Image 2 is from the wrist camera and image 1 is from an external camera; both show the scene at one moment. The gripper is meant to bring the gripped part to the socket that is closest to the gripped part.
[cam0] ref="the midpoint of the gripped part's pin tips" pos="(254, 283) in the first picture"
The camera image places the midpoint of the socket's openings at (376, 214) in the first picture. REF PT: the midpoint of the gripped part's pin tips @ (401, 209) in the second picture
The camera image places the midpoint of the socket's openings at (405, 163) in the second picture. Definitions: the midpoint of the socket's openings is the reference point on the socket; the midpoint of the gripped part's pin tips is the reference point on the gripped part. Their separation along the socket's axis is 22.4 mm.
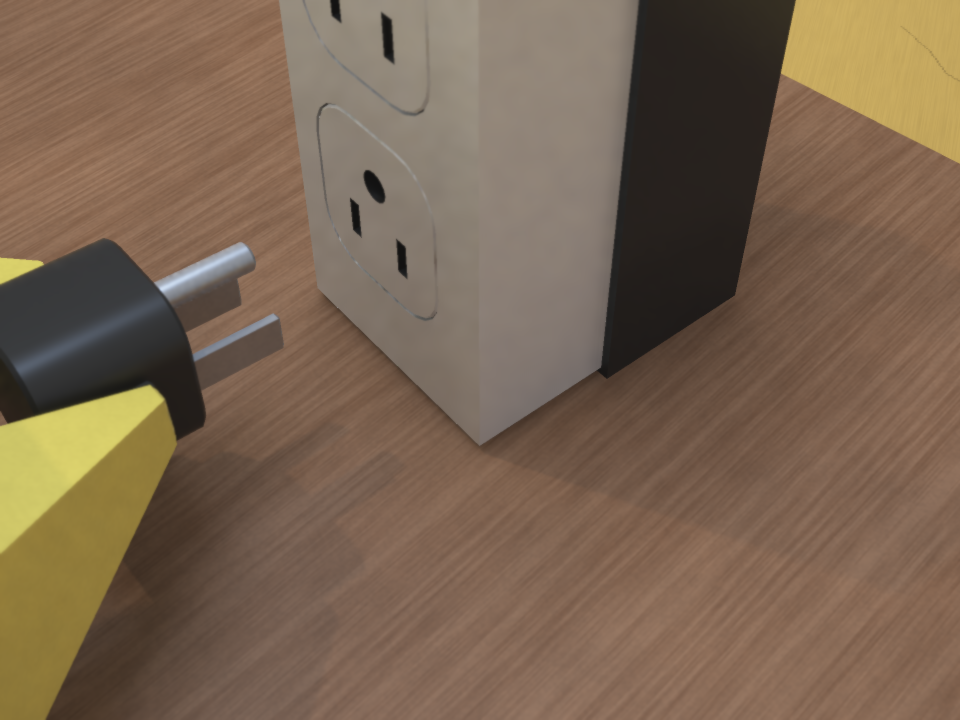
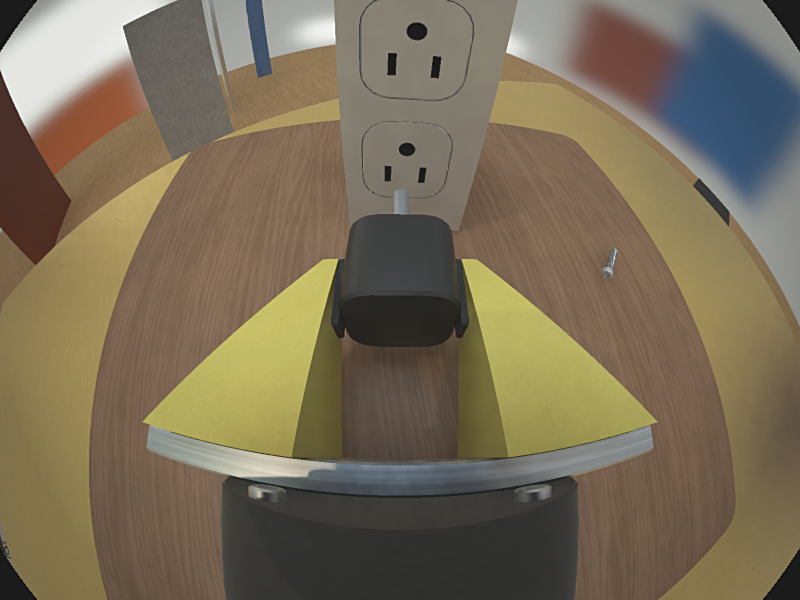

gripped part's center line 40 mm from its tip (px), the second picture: (399, 325)
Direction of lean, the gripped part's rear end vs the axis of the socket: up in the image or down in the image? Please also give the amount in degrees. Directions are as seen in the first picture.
up, 2°
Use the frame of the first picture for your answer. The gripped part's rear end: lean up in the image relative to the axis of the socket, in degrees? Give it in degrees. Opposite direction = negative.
2
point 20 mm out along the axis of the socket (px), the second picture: (406, 197)
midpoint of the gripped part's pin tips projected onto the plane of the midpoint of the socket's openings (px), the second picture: (401, 168)
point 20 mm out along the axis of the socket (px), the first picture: (271, 270)
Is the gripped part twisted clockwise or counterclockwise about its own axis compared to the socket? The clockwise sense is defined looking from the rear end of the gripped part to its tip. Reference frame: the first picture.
counterclockwise
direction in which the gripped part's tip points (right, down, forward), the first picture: [0.78, -0.45, 0.43]
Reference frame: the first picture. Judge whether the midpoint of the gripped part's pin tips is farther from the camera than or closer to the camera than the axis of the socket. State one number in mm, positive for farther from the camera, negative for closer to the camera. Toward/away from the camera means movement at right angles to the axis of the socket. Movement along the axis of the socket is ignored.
3
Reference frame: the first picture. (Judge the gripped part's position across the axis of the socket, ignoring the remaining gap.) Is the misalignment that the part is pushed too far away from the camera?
Yes
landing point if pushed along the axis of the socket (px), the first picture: (371, 221)
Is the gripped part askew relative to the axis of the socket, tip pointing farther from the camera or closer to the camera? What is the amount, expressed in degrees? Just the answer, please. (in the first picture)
farther, 1°
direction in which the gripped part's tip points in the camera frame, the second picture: [0.01, -0.85, 0.53]
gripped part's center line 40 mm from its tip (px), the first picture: (12, 403)
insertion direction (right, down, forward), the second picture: [0.00, -0.87, 0.50]
